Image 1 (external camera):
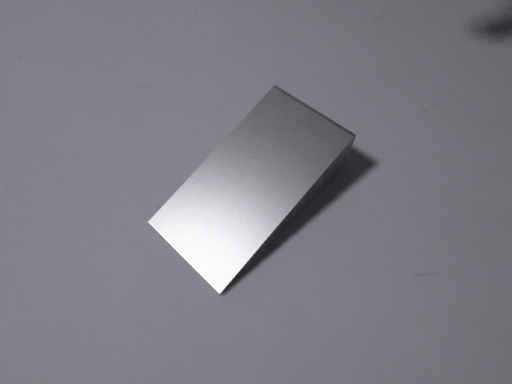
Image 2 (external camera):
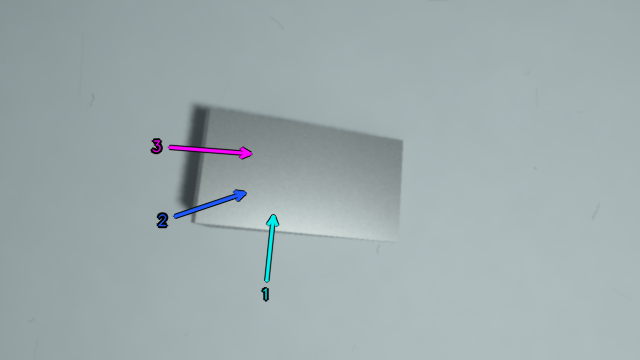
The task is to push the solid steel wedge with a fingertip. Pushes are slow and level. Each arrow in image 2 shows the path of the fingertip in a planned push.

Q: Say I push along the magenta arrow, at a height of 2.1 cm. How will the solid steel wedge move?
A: It slides, and turns clockwise by about 10° (seen from above).
